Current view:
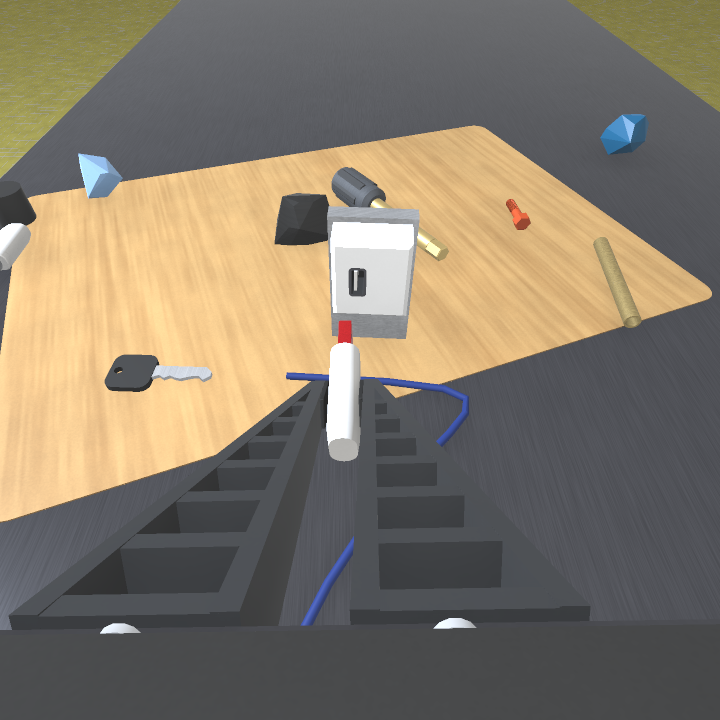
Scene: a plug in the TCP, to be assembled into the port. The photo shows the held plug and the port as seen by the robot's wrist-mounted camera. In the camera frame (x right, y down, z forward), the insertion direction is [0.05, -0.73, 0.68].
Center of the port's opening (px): [357, 282]
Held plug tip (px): [346, 332]
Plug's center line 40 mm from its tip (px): [343, 422]
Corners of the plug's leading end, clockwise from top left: [338, 320], [351, 319], [353, 344], [341, 344]
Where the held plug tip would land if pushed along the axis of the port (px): [351, 271]
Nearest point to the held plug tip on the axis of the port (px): [352, 344]
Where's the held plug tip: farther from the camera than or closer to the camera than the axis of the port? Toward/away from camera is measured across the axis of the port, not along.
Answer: Closer
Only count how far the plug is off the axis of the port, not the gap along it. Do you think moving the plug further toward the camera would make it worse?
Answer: Yes
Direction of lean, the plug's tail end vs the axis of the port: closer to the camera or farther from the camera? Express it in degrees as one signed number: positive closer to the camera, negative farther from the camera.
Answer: 1
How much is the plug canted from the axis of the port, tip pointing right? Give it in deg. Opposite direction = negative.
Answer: -3
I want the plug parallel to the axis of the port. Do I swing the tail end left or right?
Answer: Left
